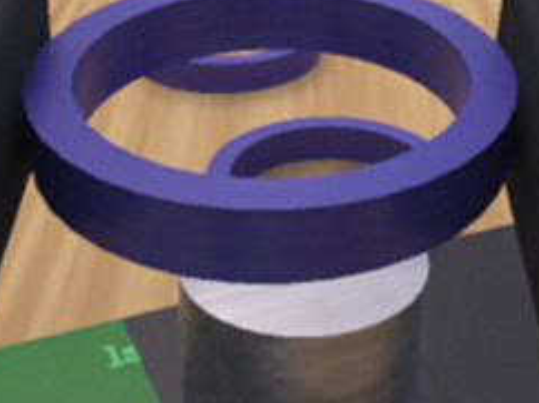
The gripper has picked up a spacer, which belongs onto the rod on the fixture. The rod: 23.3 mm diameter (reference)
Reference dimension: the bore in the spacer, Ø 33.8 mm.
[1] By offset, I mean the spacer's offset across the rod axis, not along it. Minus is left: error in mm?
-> -3 mm
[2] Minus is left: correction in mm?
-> 3 mm
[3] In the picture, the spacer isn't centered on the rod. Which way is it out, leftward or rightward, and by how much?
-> Leftward, 3 mm
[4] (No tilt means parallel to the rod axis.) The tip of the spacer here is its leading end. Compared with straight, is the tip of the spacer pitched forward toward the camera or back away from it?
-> The tip is pitched back away from the camera.
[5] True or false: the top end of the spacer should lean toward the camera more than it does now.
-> False
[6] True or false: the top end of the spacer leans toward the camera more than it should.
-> True
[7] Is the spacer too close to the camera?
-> Yes.
